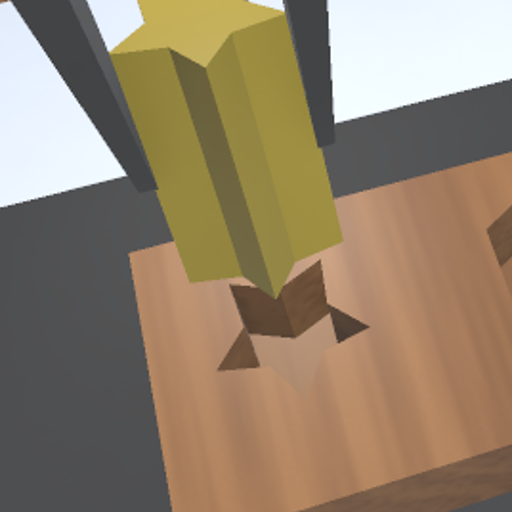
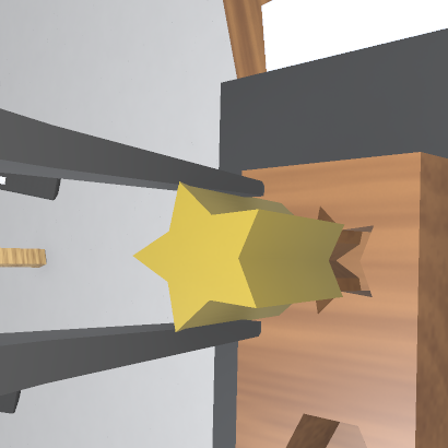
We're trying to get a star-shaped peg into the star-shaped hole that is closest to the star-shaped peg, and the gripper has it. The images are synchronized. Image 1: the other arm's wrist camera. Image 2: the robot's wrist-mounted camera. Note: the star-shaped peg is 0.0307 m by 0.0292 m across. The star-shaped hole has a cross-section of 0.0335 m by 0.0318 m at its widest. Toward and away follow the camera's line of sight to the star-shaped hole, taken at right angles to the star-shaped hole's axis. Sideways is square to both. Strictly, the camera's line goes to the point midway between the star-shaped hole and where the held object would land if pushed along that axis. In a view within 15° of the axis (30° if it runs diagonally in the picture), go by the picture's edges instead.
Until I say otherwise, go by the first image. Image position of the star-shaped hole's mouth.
(288, 326)

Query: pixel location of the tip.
(264, 246)

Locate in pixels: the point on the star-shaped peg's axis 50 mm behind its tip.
(199, 32)

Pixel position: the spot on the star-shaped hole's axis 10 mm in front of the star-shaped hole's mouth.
(281, 305)

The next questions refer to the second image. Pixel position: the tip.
(297, 259)

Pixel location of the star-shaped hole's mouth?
(333, 260)

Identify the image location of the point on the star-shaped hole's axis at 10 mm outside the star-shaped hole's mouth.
(312, 260)

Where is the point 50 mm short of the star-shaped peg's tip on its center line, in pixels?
(205, 257)

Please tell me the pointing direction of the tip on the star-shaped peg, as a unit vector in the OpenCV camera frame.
[0.45, 0.02, 0.89]

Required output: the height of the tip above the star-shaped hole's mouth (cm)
2.43 cm

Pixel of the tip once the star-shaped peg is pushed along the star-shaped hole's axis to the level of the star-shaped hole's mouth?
(350, 260)

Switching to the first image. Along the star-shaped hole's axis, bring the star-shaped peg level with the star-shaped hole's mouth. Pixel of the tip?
(282, 302)

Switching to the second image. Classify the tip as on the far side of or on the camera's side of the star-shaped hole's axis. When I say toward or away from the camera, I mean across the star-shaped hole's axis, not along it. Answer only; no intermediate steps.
camera's side

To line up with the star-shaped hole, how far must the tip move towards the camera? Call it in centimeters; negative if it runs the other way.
-0.62

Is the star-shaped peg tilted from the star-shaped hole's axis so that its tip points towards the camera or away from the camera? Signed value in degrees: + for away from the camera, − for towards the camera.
+18

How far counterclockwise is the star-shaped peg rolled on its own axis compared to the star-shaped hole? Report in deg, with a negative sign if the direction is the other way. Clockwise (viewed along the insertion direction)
0

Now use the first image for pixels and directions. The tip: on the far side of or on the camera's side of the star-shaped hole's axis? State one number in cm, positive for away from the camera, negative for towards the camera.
+0.62

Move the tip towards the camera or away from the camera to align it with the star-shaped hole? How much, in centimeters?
towards, 0.62 cm
